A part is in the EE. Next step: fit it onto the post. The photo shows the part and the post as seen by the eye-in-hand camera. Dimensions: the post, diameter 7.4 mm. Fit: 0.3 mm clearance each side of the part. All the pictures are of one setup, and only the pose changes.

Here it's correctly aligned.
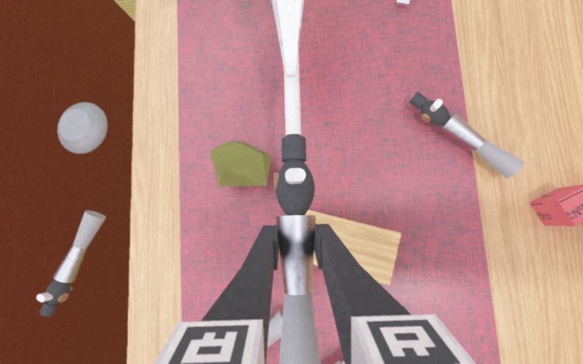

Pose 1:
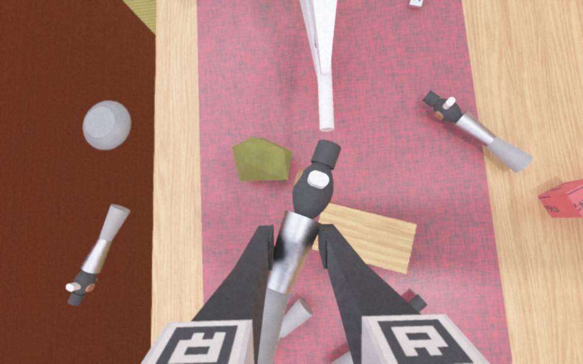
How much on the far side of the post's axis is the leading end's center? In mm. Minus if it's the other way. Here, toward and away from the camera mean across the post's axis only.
-12.0
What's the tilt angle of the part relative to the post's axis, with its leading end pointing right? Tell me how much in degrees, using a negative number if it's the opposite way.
22
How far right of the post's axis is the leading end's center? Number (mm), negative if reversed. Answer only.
1.1
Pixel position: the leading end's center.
(329, 144)
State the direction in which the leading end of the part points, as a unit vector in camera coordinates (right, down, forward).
[0.35, -0.93, 0.13]

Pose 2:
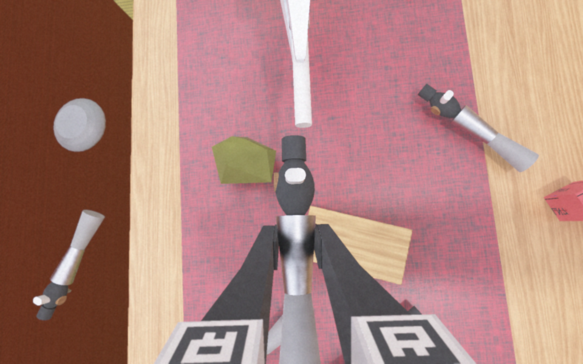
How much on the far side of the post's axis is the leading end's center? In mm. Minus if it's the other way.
10.4
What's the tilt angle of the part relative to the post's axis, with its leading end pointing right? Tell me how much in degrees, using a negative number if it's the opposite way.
1
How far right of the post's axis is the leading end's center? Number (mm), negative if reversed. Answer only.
-4.9
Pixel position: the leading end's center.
(293, 138)
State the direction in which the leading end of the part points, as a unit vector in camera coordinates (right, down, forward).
[-0.03, -0.99, 0.13]

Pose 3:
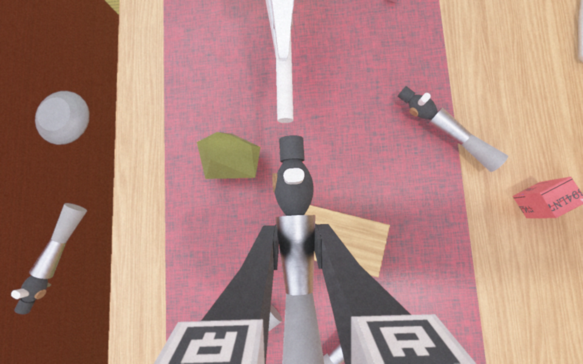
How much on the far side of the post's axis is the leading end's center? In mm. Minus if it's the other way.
3.5
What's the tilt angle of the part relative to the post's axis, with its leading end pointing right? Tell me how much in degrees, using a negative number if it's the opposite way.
-1
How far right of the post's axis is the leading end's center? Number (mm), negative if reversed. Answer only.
2.5
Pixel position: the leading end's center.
(291, 138)
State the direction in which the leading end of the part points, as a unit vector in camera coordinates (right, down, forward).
[-0.05, -0.99, 0.13]

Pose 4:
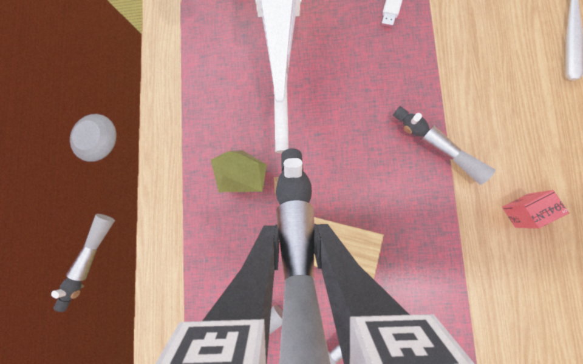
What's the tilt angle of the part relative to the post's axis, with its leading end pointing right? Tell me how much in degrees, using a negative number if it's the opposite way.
-1
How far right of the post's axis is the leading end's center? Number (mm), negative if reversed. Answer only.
5.2
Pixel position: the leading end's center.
(291, 155)
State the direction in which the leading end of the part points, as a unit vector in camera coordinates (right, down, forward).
[-0.05, -0.79, 0.61]

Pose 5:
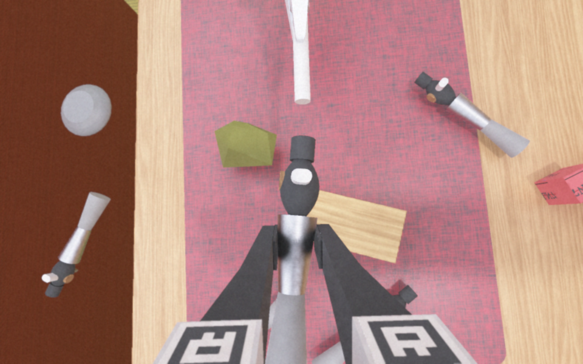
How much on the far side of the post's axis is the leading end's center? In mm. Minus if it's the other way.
2.0
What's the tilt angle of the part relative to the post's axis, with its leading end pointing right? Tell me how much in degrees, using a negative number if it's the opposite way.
6
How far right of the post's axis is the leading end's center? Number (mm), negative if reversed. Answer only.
-0.2
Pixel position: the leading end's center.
(303, 138)
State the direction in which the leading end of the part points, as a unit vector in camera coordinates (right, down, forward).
[0.08, -0.99, 0.13]

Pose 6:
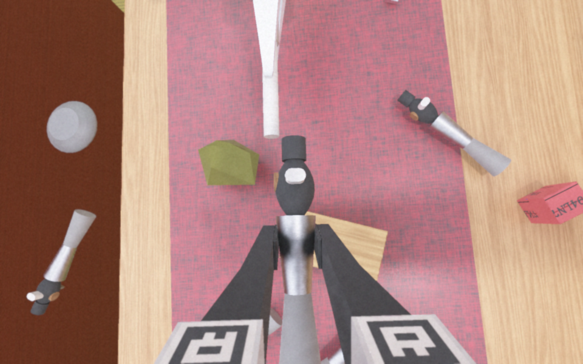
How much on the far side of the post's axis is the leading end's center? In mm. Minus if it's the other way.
-0.5
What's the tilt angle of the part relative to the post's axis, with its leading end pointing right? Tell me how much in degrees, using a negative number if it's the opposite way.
0
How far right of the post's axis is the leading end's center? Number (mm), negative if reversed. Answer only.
10.5
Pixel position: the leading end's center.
(293, 138)
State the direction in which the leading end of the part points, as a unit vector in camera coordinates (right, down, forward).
[-0.03, -0.99, 0.13]

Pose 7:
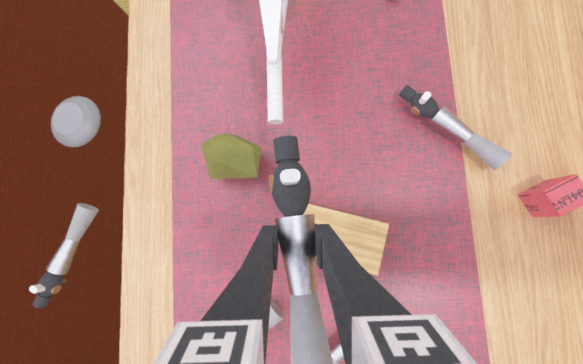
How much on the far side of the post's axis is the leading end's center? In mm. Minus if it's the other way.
-2.1
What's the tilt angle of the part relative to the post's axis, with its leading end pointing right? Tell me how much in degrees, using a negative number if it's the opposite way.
-5
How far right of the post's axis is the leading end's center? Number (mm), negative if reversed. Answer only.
4.4
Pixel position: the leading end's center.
(285, 138)
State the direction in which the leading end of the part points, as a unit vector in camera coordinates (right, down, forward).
[-0.12, -0.99, 0.12]
